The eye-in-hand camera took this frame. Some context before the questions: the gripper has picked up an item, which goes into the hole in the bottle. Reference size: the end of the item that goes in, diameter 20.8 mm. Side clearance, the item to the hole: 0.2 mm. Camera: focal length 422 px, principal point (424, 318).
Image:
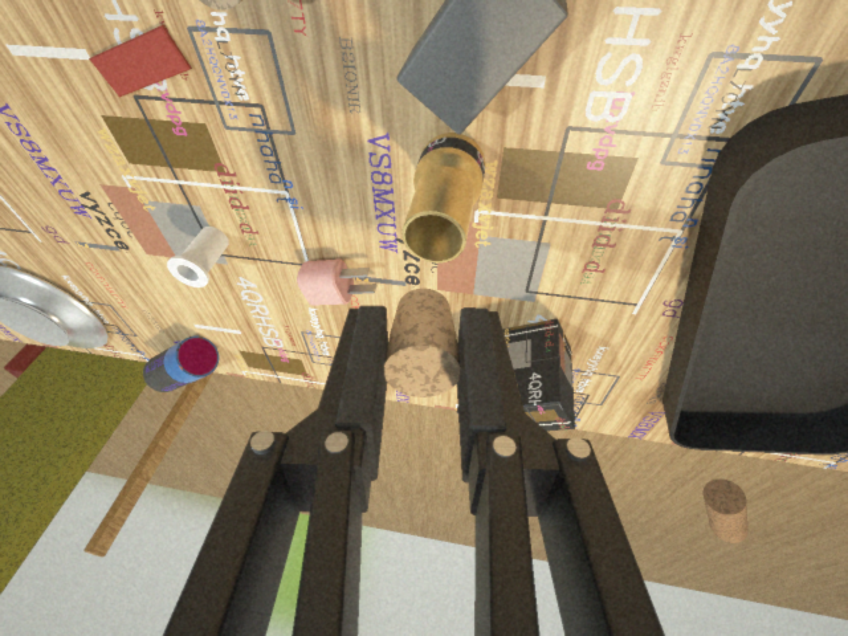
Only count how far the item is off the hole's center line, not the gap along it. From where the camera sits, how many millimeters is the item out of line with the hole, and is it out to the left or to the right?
3 mm, to the right
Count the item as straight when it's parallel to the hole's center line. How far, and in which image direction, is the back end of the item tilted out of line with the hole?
8° to the right
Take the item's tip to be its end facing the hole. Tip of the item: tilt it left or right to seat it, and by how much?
Right by 8°
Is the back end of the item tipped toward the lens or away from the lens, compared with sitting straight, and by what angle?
Toward the lens, 10°
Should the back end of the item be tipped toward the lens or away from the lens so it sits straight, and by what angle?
Away from the lens, 10°
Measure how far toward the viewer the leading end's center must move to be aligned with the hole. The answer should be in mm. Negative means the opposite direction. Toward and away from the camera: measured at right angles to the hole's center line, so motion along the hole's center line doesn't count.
7
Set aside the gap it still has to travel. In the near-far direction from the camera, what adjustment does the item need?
Move it nearer the camera.
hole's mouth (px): (433, 239)
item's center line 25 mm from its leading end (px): (422, 364)
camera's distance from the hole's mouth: 15.6 cm
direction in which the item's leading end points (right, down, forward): [0.01, -0.66, 0.75]
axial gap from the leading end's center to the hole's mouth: 27 mm
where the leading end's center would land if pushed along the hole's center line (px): (436, 255)
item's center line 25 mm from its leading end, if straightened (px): (408, 371)
